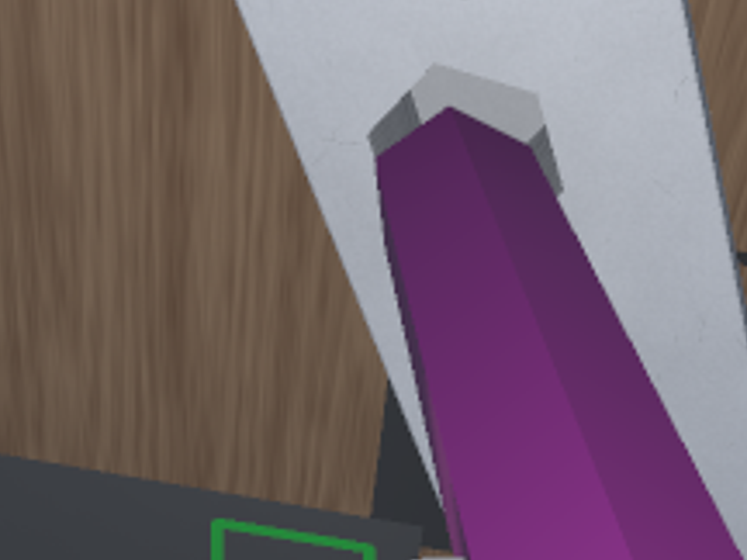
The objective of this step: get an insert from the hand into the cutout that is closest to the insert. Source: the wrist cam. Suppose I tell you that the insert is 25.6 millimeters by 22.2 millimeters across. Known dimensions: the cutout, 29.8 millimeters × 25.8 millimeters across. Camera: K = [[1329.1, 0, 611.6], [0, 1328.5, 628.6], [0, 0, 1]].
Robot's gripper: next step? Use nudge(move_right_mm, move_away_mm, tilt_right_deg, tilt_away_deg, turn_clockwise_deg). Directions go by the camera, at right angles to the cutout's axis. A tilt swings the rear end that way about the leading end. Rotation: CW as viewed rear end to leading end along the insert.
nudge(0.8, -2.2, -11, 7, -13)
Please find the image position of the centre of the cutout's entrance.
(466, 163)
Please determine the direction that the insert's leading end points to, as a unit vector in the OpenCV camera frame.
[-0.22, -0.61, 0.76]
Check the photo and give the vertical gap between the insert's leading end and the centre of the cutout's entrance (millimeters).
6.1 mm
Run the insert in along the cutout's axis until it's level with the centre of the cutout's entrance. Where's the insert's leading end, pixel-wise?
(458, 175)
